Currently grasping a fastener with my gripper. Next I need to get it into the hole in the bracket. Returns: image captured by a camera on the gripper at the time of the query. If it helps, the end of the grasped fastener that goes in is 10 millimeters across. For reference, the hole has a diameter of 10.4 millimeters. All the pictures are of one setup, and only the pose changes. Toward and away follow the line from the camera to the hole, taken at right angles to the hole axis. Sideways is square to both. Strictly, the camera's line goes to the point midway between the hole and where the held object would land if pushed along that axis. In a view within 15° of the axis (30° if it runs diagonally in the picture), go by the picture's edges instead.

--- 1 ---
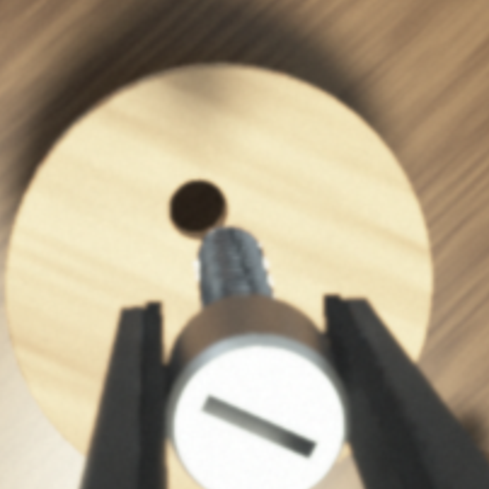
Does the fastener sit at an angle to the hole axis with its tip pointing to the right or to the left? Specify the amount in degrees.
right, 7°
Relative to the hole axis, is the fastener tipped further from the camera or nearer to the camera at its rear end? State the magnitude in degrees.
further, 6°
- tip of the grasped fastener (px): (229, 257)
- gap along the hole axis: 27 mm

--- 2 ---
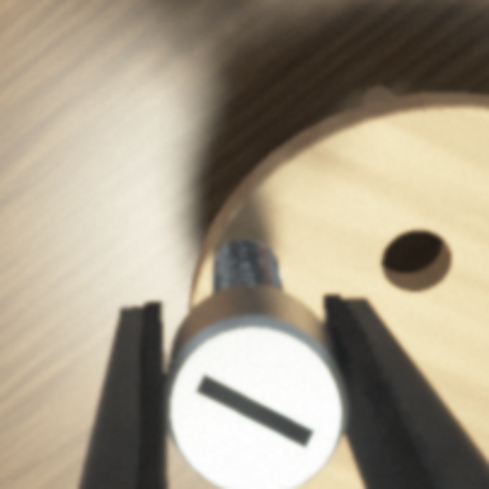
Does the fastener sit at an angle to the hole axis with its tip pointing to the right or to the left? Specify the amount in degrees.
0°
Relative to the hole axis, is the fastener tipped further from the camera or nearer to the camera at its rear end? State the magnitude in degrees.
nearer, 13°
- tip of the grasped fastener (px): (246, 271)
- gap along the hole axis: 1 mm

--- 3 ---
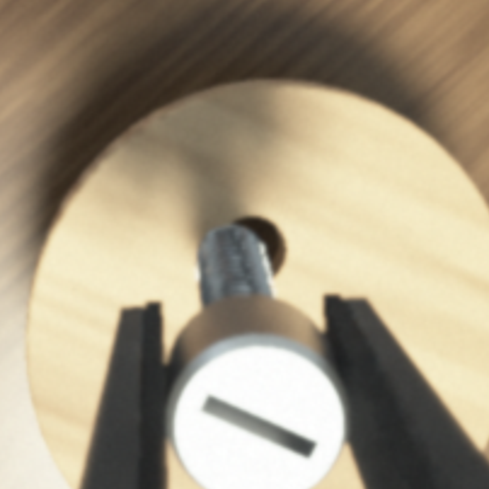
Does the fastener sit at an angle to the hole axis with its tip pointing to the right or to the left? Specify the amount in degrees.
right, 8°
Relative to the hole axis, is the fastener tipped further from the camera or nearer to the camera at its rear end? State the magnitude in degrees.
further, 3°
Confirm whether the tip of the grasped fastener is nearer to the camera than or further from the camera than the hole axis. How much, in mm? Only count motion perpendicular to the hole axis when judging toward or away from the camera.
nearer, 2 mm
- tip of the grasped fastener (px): (229, 257)
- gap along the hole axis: 2 mm

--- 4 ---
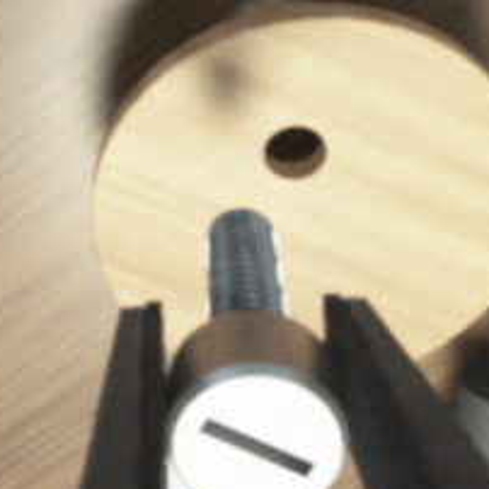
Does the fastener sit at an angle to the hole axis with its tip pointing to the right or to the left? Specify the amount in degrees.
right, 2°
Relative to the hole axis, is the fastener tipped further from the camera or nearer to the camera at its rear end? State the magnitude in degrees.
nearer, 7°
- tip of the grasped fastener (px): (241, 235)
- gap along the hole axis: 18 mm

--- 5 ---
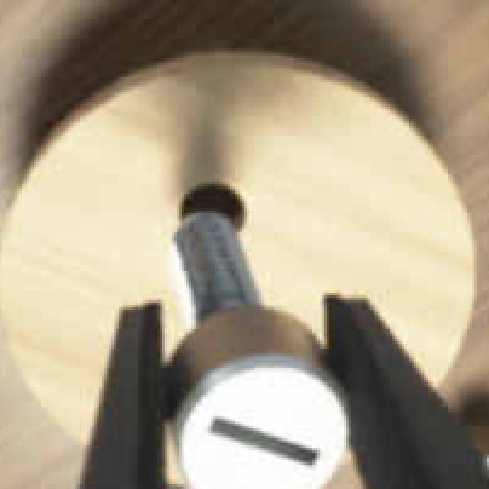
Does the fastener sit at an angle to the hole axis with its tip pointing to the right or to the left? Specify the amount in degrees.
left, 6°
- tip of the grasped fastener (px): (204, 242)
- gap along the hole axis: 7 mm
